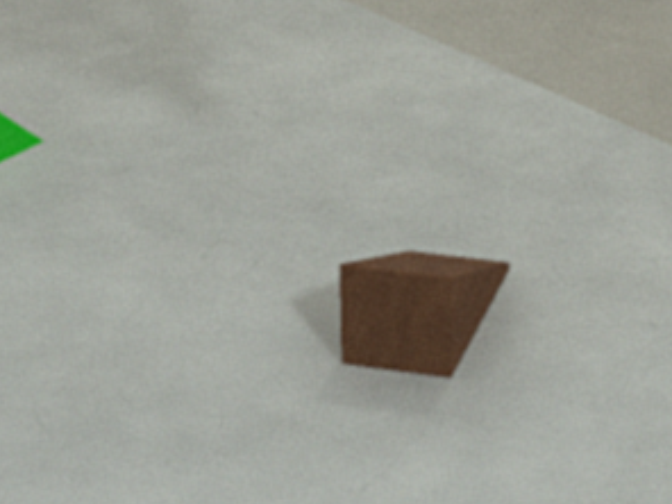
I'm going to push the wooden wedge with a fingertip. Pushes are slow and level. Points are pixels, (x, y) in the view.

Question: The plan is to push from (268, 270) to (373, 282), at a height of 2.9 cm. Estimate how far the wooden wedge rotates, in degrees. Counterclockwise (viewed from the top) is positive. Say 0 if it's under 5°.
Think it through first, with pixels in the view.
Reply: In the view, it goes mostly right.
The center of mass is at (419, 298). Projected to the push's height, it's at (419, 265).
The push's line passes below the center of mass.
Pushing right, below the center of mass, turns it counterclockwise.
Answer: 13
